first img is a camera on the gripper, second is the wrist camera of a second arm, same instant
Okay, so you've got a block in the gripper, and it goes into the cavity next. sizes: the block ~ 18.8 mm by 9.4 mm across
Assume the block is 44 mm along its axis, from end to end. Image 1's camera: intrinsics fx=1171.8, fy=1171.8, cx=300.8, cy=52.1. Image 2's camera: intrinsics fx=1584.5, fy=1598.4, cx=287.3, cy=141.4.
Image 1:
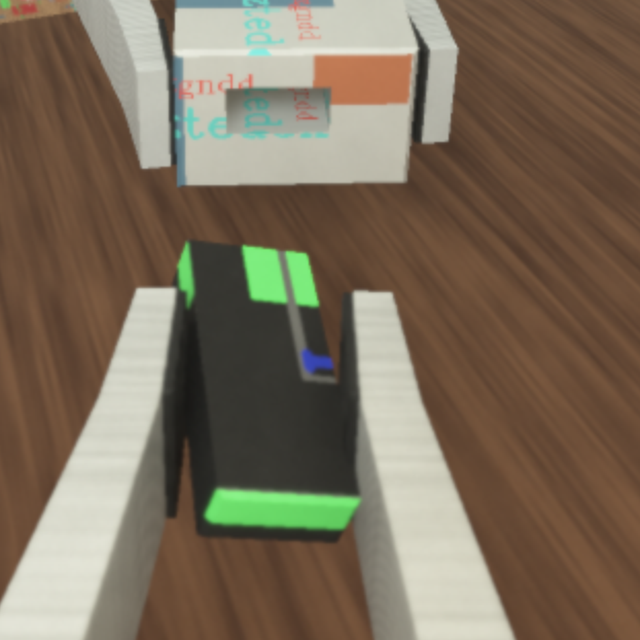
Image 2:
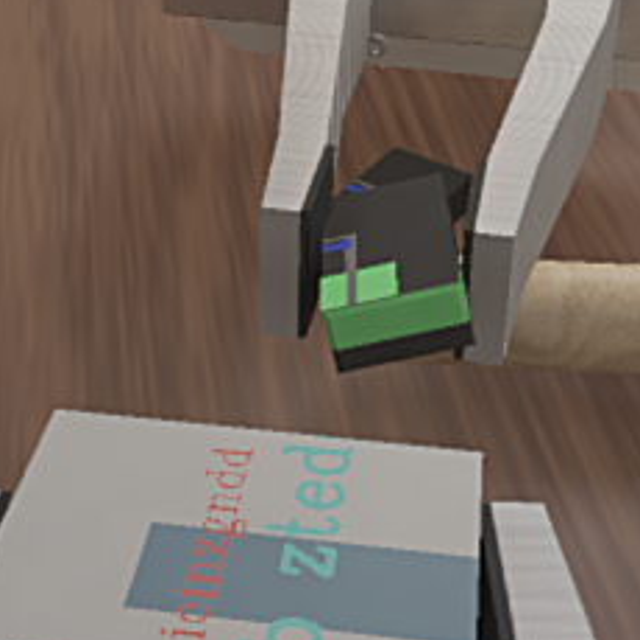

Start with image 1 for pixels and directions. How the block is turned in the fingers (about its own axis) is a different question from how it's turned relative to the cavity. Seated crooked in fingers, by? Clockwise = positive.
+16.9°
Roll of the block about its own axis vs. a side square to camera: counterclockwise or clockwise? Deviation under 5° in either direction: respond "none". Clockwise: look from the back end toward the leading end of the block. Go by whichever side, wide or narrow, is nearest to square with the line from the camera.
clockwise
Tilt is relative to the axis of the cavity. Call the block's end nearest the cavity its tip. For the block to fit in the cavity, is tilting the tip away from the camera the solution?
Yes
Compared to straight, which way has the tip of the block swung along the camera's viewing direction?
Toward the camera
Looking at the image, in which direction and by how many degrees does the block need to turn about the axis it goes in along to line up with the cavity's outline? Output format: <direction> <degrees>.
counterclockwise 16.2
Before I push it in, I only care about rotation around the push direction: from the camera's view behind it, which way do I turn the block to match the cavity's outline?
Counterclockwise
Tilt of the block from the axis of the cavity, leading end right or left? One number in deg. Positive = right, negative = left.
-5.1
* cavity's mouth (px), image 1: [278, 110]
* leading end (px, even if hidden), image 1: [238, 264]
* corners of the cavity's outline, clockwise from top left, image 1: [225, 88], [331, 86], [329, 132], [225, 134]
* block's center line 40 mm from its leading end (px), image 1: [276, 493]
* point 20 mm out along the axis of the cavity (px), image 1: [284, 172]
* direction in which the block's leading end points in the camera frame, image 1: [-0.16, -0.57, 0.81]
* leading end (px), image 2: [398, 330]
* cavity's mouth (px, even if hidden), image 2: [293, 529]
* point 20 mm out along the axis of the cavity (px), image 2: [315, 423]
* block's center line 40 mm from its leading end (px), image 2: [389, 220]
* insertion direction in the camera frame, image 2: [-0.13, 0.40, -0.91]
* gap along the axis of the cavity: 43.7 mm
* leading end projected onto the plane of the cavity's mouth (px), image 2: [371, 541]
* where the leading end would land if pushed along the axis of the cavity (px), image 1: [233, 113]
